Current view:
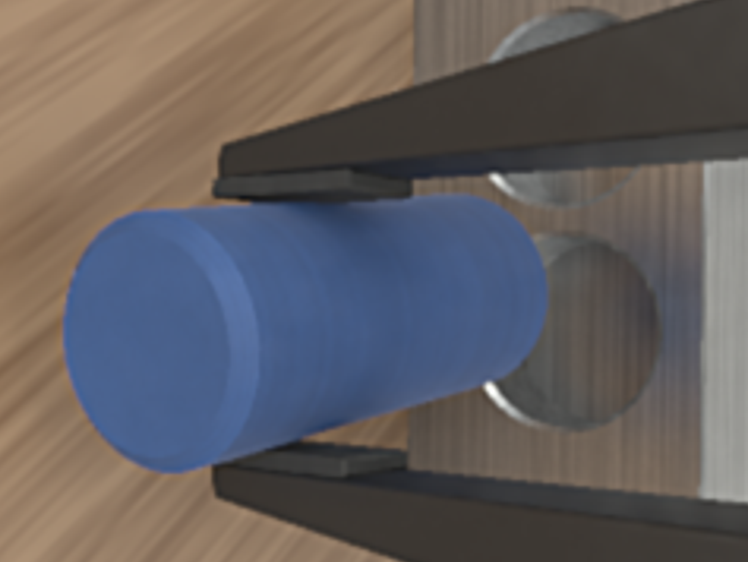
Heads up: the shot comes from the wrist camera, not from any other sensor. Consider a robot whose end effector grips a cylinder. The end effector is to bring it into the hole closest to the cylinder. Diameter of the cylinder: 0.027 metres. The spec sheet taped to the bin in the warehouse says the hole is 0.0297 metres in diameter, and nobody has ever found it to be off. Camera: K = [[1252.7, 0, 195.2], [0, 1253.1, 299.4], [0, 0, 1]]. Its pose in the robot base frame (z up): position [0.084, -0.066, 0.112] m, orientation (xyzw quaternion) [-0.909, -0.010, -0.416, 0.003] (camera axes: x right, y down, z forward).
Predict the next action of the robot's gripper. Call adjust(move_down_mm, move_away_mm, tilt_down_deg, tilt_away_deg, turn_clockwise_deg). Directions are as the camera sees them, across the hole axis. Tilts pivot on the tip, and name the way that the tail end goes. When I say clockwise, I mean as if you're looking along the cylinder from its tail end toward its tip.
adjust(5.7, -2.7, -6, 0, 0)
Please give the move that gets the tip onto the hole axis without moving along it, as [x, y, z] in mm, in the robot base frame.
[0.0, -5.7, 2.6]
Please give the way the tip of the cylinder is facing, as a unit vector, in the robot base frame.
[0.99, 0.11, 0.00]
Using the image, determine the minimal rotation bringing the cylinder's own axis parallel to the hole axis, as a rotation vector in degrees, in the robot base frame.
[0, 0, -6]
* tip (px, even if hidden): (463, 289)
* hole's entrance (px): (560, 331)
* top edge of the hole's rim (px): (563, 235)
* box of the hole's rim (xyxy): [474, 236, 655, 427]
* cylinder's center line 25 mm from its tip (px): (365, 306)
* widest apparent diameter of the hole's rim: 192 px
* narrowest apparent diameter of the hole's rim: 181 px
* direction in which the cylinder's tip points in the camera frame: [0.65, -0.09, 0.75]
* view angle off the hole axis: 25°
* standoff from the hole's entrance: 26 mm
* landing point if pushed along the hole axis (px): (545, 294)
